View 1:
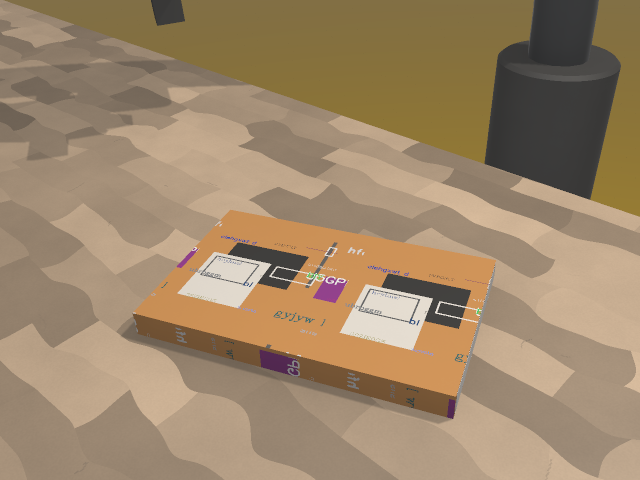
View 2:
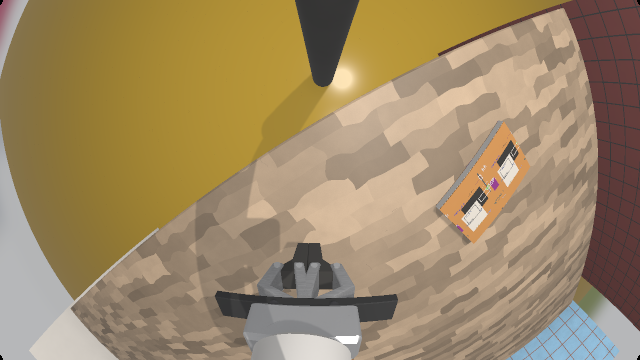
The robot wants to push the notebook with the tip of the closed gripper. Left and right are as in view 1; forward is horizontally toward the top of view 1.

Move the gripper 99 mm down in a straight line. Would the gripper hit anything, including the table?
Yes.
